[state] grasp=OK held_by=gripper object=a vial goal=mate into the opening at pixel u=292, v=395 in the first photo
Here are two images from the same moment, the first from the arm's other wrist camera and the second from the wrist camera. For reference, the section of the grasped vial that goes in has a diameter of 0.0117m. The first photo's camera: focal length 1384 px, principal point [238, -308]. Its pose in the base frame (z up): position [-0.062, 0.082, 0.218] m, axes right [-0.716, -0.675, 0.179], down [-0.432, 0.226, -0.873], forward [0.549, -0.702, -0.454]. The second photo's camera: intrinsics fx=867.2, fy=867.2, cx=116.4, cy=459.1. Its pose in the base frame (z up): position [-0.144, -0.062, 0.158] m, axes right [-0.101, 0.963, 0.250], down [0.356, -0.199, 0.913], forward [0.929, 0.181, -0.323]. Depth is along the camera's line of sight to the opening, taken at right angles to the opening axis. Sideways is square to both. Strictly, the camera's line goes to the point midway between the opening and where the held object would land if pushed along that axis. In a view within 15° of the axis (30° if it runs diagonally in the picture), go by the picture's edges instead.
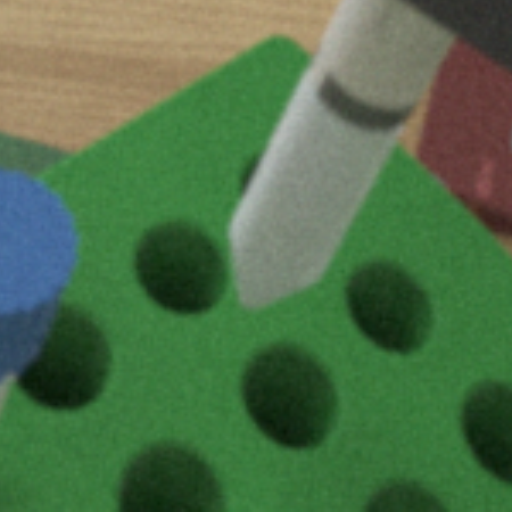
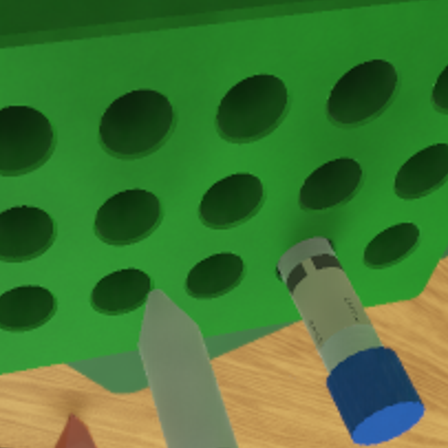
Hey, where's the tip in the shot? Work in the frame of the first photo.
[250, 298]
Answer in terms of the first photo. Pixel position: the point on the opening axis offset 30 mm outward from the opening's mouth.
[379, 257]
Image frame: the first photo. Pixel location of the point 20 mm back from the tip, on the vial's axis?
[305, 192]
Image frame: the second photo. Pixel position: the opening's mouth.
[128, 218]
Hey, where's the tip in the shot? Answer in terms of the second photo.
[155, 294]
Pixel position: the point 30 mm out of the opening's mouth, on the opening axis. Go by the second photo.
[176, 343]
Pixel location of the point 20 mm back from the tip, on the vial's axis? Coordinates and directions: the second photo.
[182, 381]
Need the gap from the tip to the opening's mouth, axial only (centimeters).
1.1
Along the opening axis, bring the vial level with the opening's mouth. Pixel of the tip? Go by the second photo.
[139, 253]
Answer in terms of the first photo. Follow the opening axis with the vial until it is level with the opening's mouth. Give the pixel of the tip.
[224, 345]
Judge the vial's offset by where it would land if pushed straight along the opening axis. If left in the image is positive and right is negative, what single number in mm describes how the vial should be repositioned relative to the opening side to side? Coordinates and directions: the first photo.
-10 mm
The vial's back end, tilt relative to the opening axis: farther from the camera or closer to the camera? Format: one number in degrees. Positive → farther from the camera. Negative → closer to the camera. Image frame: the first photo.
3.0
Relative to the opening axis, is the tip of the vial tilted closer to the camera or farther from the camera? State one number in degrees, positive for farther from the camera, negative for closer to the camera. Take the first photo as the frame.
-3.0
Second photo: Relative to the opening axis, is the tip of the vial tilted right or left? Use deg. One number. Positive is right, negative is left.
3.1
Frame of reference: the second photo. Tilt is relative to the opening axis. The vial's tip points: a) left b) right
b
